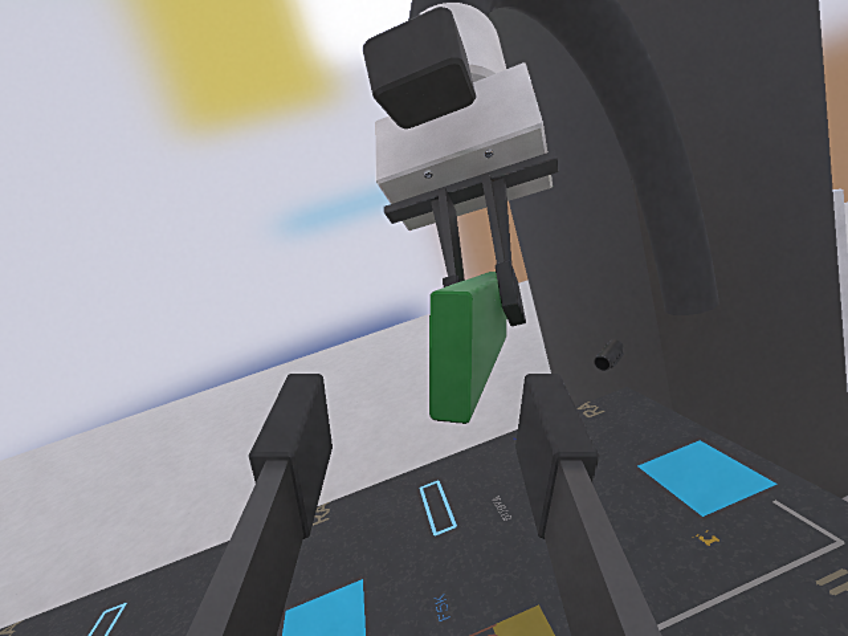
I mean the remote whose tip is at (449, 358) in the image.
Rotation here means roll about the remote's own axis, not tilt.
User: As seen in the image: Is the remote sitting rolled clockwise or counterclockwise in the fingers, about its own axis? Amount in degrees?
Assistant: 15.1° clockwise
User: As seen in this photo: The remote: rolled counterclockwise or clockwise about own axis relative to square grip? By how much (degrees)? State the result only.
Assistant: 15.1° clockwise
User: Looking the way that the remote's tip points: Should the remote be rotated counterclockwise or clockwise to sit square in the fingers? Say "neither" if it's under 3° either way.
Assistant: clockwise
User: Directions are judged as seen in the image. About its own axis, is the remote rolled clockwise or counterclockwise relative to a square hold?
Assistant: clockwise
